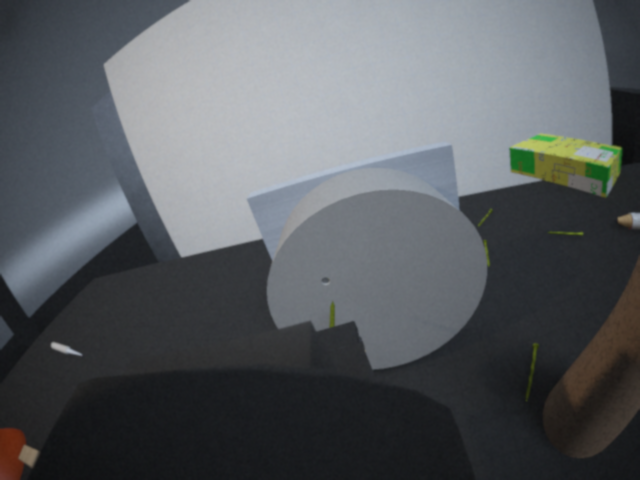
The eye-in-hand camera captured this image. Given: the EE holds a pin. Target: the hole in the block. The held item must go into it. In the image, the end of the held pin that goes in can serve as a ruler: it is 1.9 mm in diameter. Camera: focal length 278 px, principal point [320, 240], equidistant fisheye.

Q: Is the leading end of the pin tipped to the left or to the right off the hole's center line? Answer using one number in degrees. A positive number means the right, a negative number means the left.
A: 2
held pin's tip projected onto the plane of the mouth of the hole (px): [332, 290]
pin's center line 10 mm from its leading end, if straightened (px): [333, 319]
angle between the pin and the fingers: 7°
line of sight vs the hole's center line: 36°
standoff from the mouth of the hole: 6.4 mm
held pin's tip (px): [332, 300]
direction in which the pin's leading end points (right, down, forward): [0.06, -0.51, 0.86]
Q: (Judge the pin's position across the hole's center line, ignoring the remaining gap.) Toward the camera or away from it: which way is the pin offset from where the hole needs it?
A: Away
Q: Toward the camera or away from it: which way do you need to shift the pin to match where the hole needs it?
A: Toward
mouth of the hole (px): [325, 281]
